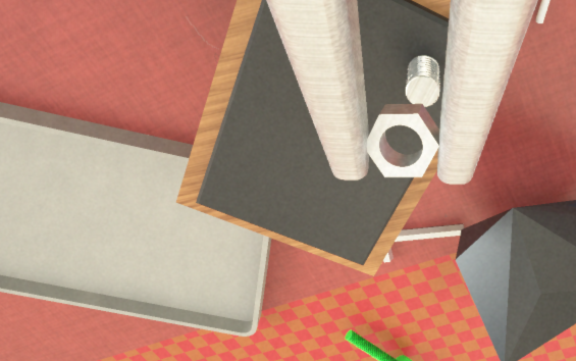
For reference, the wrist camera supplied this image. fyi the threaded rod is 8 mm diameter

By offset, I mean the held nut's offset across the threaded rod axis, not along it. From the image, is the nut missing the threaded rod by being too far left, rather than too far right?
Yes

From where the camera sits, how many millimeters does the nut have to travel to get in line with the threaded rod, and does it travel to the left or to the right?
3 mm, to the right

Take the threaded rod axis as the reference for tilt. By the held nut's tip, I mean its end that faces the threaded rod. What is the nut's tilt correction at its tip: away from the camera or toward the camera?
The tip needs 9.0° toward the camera.

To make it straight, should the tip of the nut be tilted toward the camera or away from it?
The tip should be tilted 9.0° toward the camera.

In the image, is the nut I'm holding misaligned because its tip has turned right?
Yes

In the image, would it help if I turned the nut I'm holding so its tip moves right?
No

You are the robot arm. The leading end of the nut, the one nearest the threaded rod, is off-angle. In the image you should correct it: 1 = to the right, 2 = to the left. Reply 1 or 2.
2
